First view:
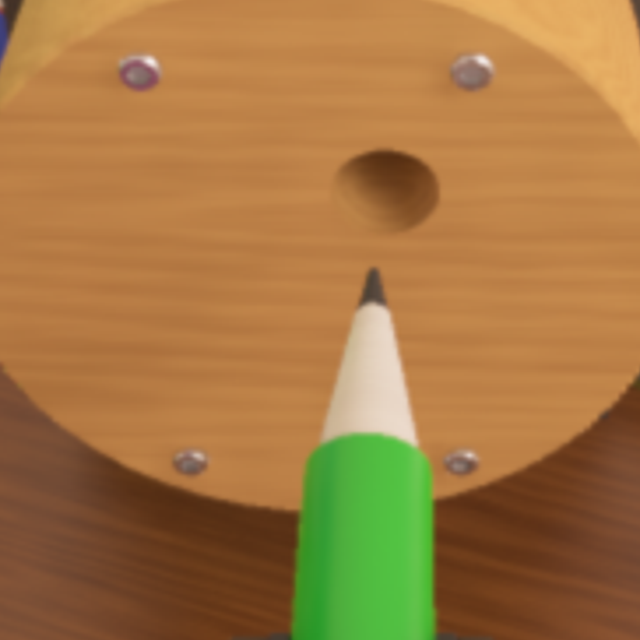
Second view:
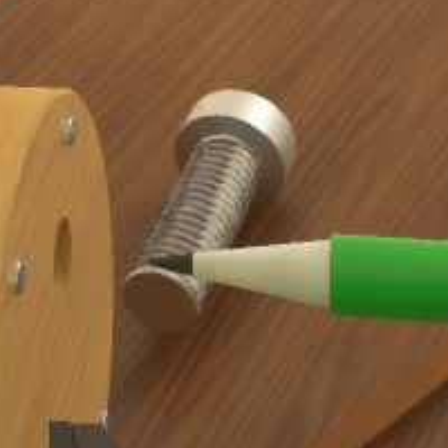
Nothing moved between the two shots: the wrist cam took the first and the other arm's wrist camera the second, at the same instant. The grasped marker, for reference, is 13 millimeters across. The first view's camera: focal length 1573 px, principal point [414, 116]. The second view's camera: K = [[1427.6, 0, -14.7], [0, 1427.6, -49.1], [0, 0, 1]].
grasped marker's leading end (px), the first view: [373, 271]
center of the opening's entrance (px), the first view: [385, 192]
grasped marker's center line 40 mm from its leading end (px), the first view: [365, 555]
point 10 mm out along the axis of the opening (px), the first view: [384, 246]
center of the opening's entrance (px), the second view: [63, 256]
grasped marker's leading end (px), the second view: [149, 261]
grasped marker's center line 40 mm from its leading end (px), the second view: [392, 278]
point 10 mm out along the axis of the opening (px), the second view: [119, 260]
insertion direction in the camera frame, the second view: [-0.96, -0.01, 0.28]
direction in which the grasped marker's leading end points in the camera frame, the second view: [-0.96, -0.01, 0.28]
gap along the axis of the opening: 16 mm
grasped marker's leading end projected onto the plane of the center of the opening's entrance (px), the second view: [61, 255]
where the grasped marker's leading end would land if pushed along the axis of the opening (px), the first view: [376, 186]
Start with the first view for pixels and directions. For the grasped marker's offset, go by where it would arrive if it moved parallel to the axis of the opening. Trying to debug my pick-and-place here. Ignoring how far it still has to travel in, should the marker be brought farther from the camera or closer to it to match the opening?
Farther
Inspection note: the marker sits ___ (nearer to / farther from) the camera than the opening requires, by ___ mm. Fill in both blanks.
Nearer to, 1 mm
